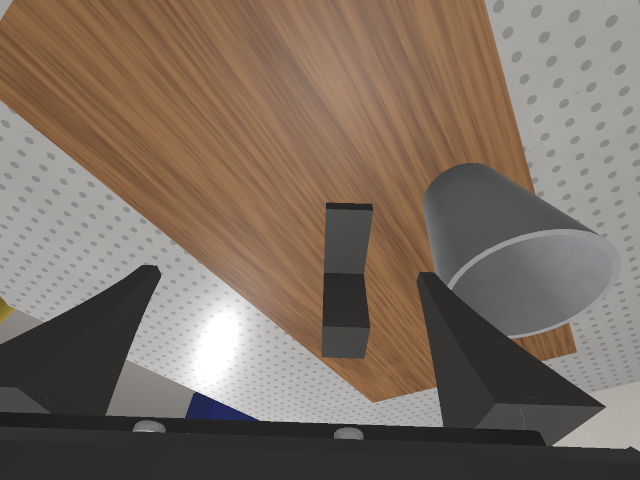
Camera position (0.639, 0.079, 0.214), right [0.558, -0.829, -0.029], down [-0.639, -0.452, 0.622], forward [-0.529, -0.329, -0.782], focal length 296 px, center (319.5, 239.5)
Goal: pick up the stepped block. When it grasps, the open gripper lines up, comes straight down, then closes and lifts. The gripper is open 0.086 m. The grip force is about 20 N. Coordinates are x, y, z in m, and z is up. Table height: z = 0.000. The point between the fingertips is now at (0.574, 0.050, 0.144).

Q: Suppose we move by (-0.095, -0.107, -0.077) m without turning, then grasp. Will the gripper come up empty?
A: No.
